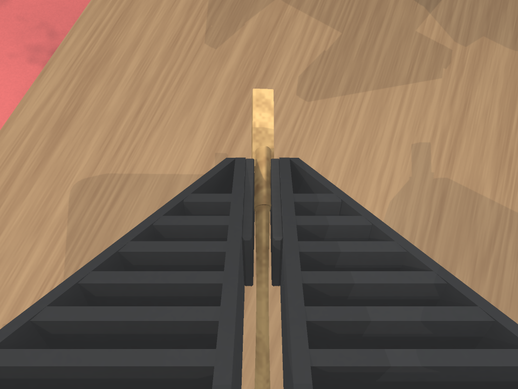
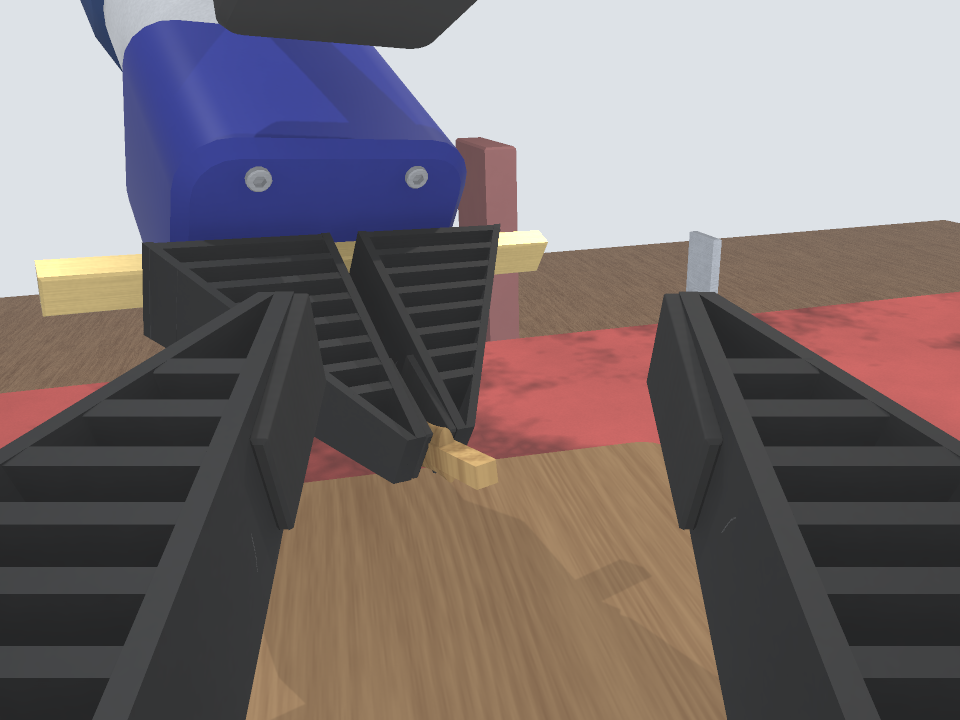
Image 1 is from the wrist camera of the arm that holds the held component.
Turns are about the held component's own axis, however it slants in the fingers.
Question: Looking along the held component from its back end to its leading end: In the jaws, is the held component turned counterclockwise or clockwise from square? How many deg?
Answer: 4° clockwise
